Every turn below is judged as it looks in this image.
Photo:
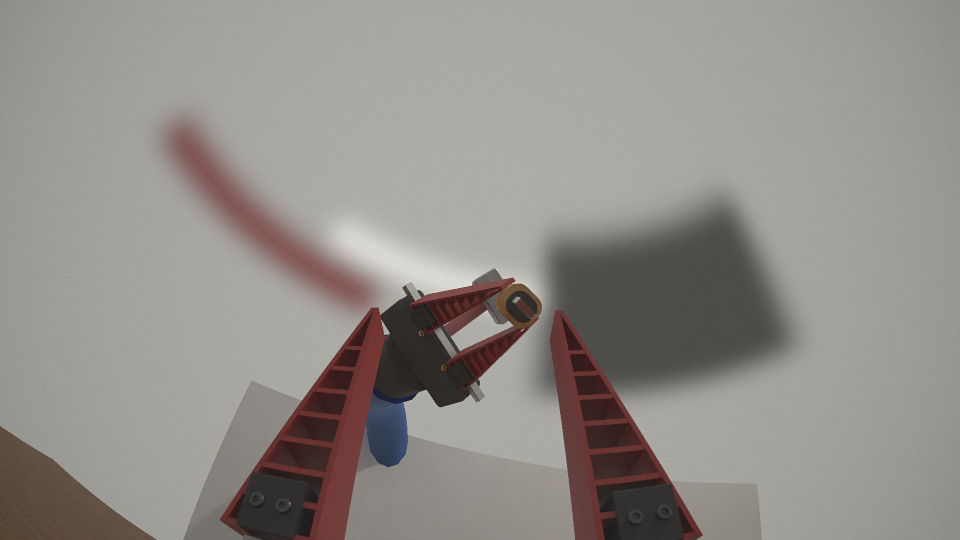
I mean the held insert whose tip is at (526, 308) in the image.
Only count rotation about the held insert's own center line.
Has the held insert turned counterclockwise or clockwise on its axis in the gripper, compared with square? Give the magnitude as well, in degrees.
12° counterclockwise
